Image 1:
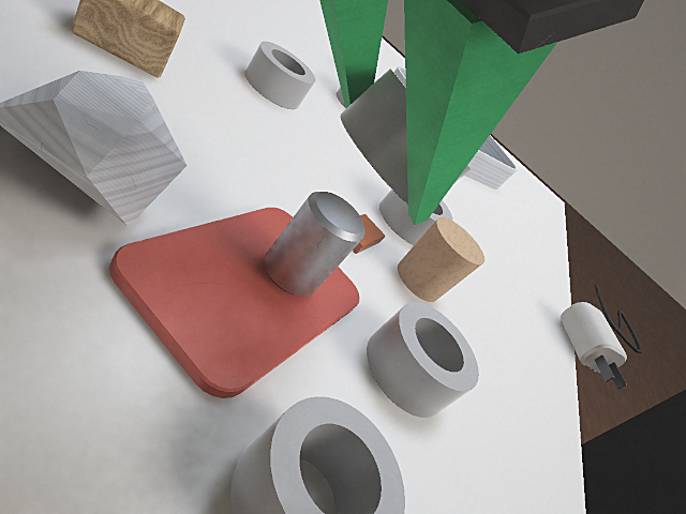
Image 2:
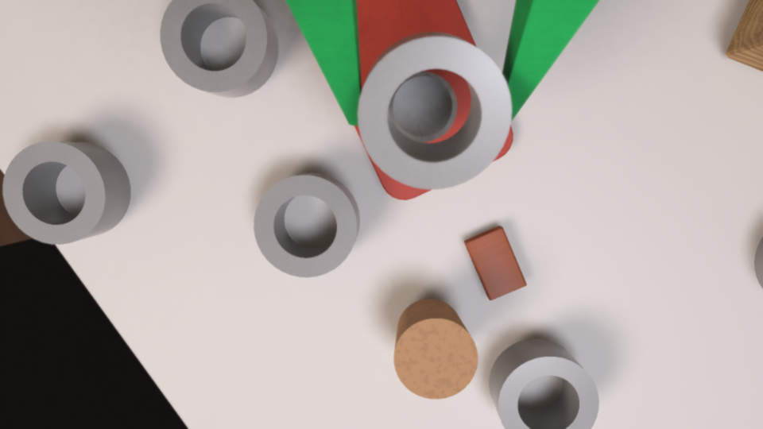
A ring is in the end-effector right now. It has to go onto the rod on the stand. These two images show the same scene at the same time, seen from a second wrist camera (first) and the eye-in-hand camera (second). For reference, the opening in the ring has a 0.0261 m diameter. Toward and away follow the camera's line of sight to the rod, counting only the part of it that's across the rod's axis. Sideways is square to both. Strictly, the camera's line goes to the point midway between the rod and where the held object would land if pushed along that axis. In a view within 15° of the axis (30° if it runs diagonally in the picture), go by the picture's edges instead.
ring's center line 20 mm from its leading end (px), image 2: (433,115)
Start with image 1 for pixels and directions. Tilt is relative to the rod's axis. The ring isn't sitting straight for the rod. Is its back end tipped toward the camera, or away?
Away
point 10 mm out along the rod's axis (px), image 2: (424,104)
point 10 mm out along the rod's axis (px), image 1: (356,192)
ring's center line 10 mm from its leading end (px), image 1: (403,143)
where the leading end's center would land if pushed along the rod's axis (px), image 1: (341,211)
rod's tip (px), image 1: (340,212)
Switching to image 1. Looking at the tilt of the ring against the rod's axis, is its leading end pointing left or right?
left
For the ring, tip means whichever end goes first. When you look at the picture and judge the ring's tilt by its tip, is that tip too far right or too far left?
The tip is too far left.
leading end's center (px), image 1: (380,162)
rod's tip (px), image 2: (422,106)
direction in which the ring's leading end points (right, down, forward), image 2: [0.02, -0.38, 0.93]
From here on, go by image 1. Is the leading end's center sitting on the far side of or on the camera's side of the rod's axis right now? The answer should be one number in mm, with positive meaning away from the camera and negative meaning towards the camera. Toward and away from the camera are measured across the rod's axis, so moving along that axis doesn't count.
1.1
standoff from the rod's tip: 24.0 mm
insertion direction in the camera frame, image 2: [0.02, -0.12, 0.99]
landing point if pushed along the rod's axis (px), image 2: (424,108)
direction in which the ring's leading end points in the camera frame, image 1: [-0.74, 0.59, 0.31]
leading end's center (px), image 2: (429,102)
